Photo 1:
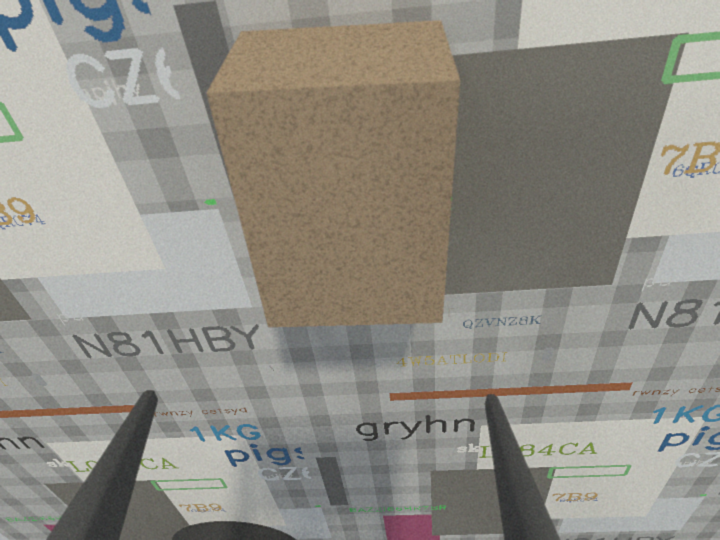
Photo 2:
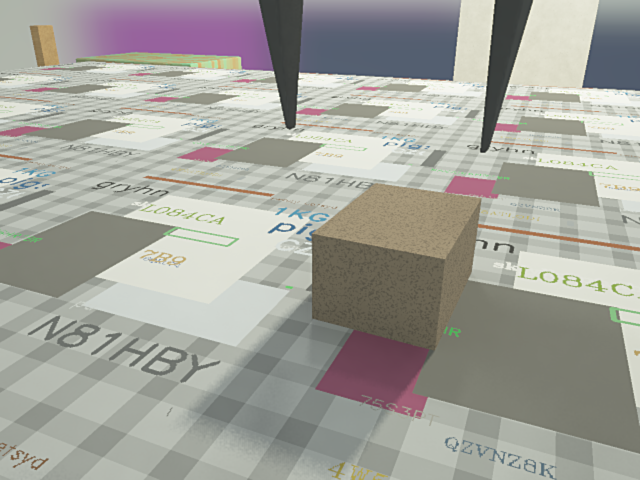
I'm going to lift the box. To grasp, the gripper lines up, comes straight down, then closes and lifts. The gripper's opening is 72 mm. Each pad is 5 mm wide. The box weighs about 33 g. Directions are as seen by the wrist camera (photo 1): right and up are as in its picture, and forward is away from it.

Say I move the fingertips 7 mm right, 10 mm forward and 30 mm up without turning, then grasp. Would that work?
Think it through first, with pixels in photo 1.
Open fingertips: [201, 258] and [505, 261]
Their height above the table: 44 mm
Way in: clear.
Between the pads: nothing. They close 7 mm short of it.
Answer: No.

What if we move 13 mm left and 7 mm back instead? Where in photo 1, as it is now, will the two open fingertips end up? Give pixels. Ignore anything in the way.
[79, 402] and [429, 407]

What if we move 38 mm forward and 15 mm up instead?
[206, 311] and [454, 314]

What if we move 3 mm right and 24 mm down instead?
[169, 506] and [498, 511]

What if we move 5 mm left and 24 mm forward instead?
[170, 373] and [443, 376]
